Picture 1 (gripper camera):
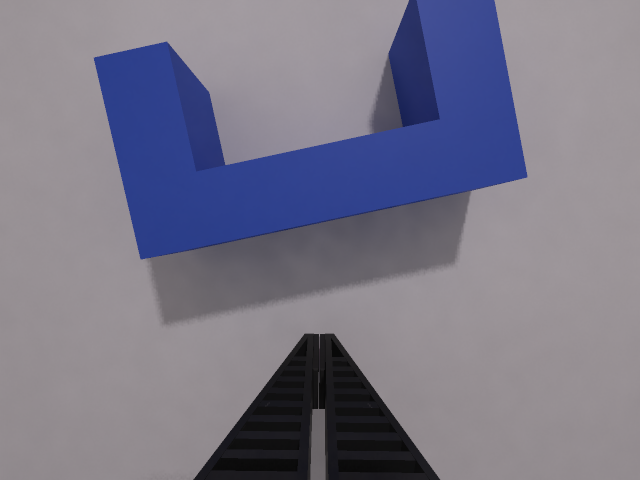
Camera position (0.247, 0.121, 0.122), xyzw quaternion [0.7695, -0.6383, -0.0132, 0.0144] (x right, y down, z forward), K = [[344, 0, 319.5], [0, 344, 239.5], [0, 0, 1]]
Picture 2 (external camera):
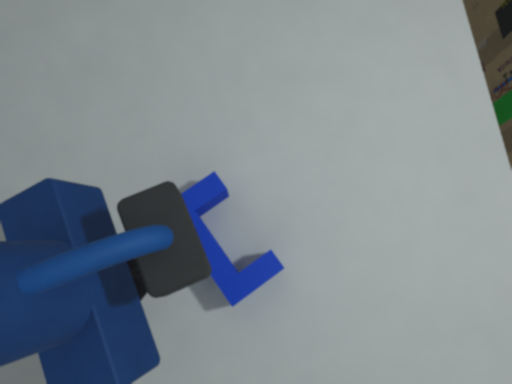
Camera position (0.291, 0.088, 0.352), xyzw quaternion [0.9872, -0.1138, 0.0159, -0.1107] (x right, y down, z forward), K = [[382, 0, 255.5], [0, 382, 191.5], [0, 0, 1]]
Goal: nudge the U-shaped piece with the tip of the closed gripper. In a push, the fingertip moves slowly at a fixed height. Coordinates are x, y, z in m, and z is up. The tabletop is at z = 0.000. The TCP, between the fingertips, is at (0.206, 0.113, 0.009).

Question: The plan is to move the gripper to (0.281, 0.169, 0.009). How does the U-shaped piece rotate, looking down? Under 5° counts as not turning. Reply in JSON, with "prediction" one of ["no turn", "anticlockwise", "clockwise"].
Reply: {"prediction": "clockwise"}
